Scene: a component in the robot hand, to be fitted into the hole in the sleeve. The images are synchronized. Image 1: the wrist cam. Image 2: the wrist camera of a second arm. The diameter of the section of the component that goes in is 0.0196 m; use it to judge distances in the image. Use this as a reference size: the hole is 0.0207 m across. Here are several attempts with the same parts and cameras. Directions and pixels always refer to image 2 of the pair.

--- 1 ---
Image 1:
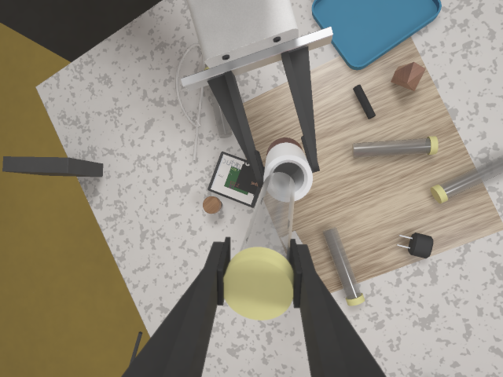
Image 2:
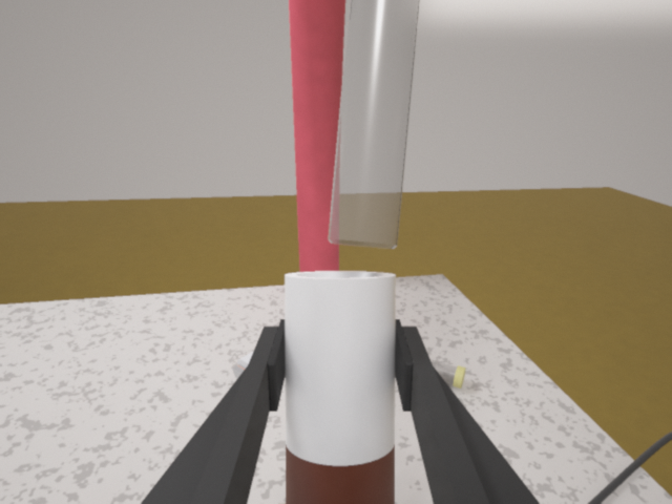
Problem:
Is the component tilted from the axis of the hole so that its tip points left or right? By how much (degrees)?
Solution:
left, 5°
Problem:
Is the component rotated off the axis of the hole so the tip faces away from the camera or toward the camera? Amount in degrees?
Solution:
toward, 1°
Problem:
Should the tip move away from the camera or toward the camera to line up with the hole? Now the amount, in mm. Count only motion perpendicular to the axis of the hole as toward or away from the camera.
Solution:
toward, 1.2 mm

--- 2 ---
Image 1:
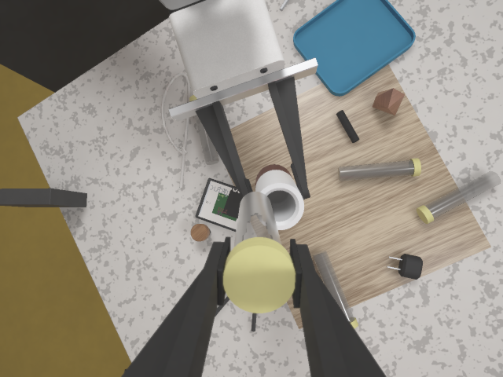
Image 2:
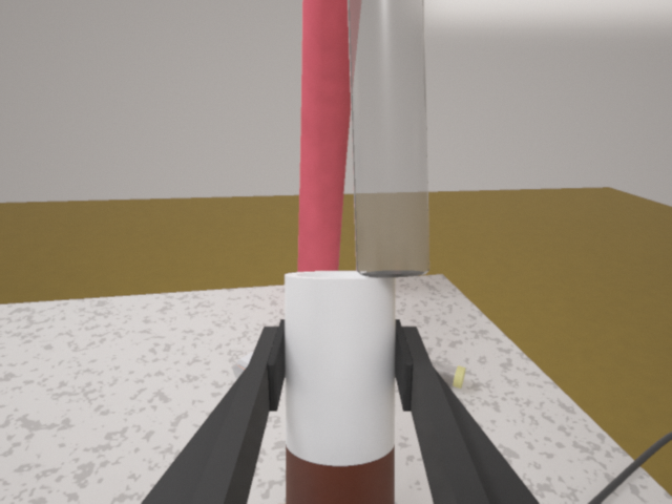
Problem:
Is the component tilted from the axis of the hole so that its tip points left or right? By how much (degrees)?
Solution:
right, 2°
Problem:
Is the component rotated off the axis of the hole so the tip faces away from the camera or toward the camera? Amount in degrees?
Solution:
away, 3°
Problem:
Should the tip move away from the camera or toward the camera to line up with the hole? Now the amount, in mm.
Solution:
away, 4.3 mm
